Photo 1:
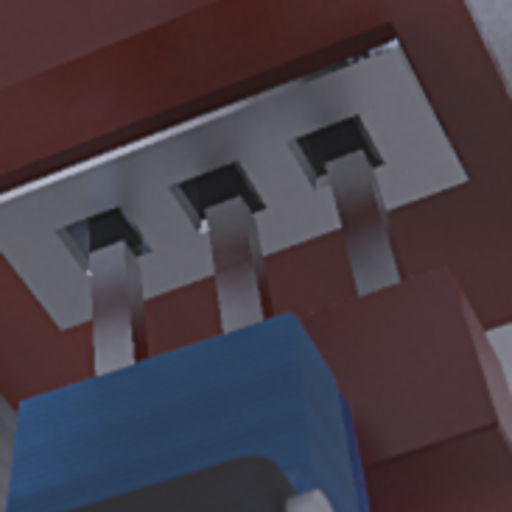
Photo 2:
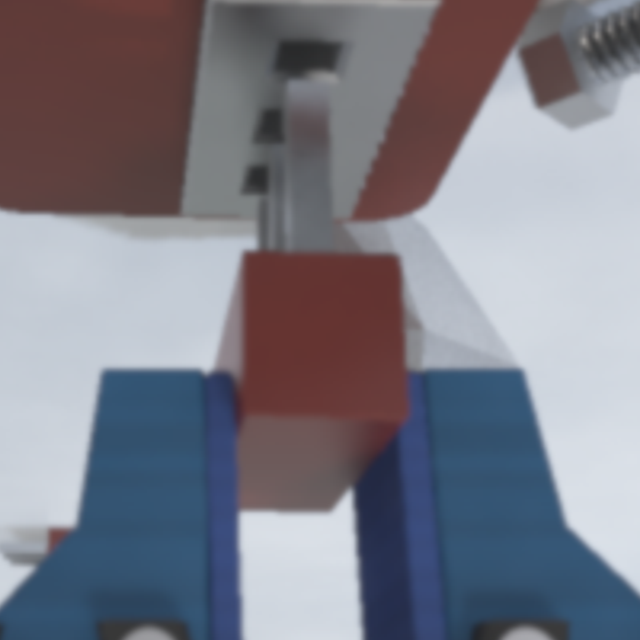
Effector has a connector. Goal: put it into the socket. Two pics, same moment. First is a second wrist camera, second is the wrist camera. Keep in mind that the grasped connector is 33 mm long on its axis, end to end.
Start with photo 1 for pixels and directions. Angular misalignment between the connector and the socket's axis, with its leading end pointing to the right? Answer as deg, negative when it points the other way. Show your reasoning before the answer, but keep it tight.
Leading end at (230, 214)
10 mm back along its center line: (245, 302)
If it were straight, that would be at (244, 302)
The difference has a component of 0.7 px to the right
At about 11.52 px/mm, that's 0.7 / 11.52 = 0.1 mm
Its rear end leans asin(0.1 / 10) = 1° that way, so its leading end points to the left
Answer: -1
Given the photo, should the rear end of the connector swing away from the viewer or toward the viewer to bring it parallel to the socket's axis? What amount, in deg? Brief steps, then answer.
Leading end at (230, 214)
10 mm back along its center line: (245, 302)
If it were straight, that would be at (244, 302)
The difference has a component of 0.3 px away from the viewer
At about 7.79 px/mm, that's 0.3 / 7.79 = 0.0 mm
Its rear end leans asin(0.0 / 10) = 0° that way
Answer: 0°
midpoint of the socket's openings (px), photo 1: (218, 197)
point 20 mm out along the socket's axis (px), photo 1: (246, 380)
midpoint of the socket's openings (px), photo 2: (290, 126)
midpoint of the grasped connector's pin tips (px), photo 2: (288, 152)
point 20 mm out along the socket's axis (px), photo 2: (295, 315)
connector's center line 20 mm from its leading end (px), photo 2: (291, 342)
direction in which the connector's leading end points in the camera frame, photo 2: [0.03, -0.94, 0.33]
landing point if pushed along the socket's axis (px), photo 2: (288, 131)
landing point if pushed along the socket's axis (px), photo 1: (227, 195)
